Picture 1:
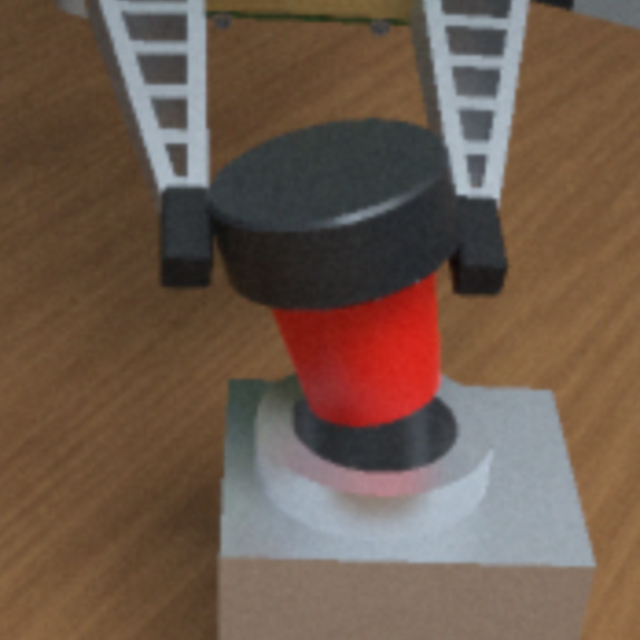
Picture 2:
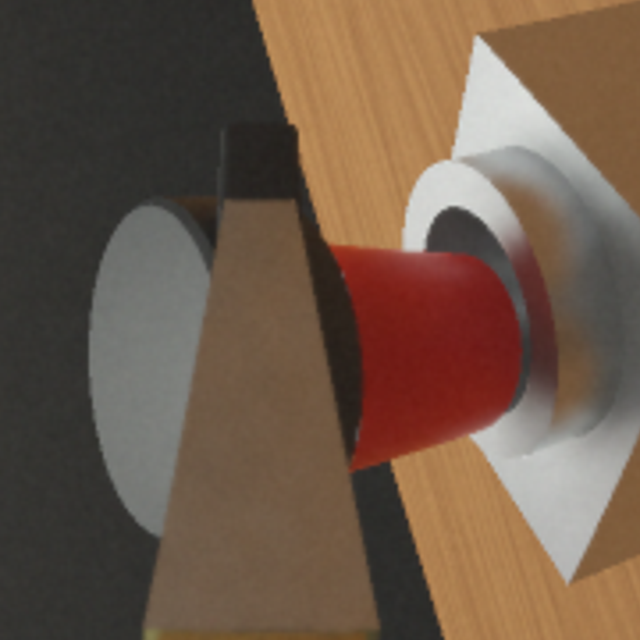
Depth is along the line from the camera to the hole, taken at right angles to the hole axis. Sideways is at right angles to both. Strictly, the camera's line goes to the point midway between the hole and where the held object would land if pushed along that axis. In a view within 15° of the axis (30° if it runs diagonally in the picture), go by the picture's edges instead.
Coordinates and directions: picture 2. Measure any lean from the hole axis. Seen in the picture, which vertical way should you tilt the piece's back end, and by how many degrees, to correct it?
Down, 7°
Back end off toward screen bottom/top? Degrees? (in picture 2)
Toward screen top, 7°
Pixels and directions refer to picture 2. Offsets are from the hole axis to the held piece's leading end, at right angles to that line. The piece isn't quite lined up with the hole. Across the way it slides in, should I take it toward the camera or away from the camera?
away
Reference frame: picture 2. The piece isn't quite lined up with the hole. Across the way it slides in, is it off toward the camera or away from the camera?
toward
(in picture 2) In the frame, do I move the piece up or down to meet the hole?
up
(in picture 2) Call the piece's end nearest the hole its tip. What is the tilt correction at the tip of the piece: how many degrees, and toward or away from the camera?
13° toward the camera
